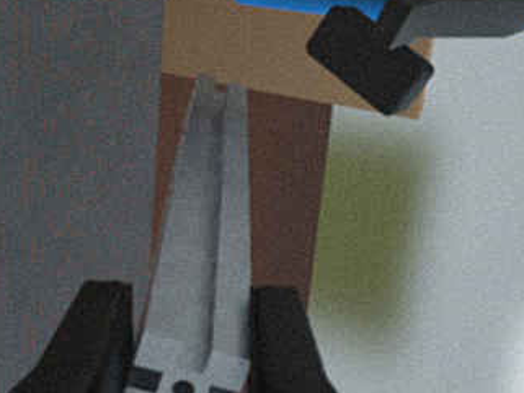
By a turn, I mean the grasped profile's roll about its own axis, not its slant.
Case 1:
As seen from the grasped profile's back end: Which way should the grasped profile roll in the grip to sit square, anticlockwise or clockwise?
Anticlockwise

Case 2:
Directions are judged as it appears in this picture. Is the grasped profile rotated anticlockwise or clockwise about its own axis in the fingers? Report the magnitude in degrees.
Clockwise, 16 degrees

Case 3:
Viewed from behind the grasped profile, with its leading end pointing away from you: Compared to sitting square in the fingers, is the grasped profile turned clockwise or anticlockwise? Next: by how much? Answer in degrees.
Clockwise, 16 degrees
